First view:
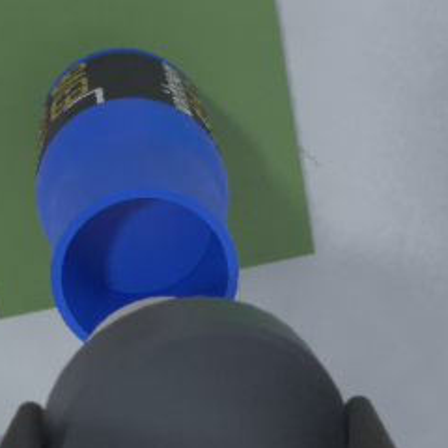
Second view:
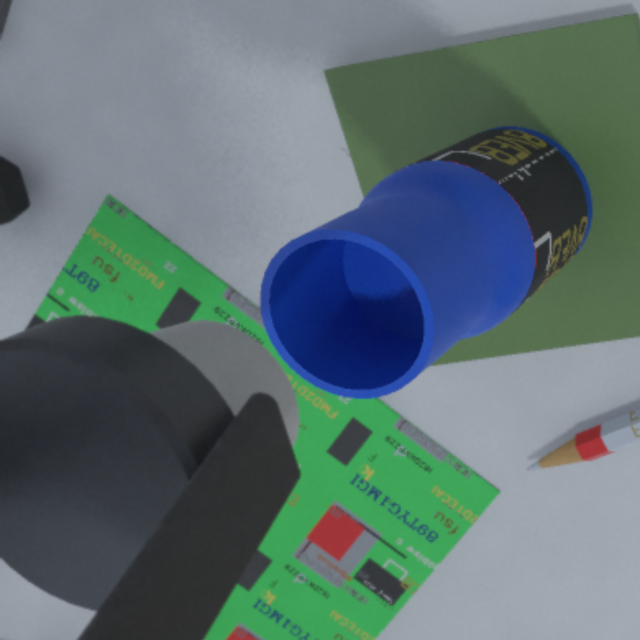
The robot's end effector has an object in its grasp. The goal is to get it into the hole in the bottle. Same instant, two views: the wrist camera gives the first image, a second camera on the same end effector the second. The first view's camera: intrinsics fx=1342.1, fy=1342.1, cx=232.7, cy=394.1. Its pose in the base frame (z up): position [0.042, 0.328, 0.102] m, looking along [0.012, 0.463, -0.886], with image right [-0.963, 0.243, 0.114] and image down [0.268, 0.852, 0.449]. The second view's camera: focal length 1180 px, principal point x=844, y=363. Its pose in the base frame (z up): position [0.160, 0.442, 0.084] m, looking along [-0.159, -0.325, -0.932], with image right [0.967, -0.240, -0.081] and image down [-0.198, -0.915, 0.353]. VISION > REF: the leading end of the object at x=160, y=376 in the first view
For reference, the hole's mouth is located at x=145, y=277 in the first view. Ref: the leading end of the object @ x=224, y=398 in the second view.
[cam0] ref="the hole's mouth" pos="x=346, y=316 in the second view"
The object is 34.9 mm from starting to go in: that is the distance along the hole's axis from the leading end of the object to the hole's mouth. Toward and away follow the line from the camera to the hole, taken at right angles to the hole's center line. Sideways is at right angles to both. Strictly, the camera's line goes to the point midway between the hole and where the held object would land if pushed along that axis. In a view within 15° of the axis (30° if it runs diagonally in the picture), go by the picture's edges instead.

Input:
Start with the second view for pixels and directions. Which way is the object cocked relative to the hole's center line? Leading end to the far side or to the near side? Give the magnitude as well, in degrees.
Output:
near side, 7°

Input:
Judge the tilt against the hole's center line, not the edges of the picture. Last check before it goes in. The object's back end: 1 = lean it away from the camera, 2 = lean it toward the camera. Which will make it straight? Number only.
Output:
2
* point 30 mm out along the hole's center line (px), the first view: x=157, y=360
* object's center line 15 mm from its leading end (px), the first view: x=184, y=427
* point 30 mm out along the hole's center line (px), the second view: x=244, y=384
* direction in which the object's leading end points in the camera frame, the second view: [0.21, -0.36, 0.91]
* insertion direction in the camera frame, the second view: [0.08, -0.35, 0.93]
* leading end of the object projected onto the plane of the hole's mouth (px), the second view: x=346, y=316
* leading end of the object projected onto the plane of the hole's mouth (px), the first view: x=145, y=277
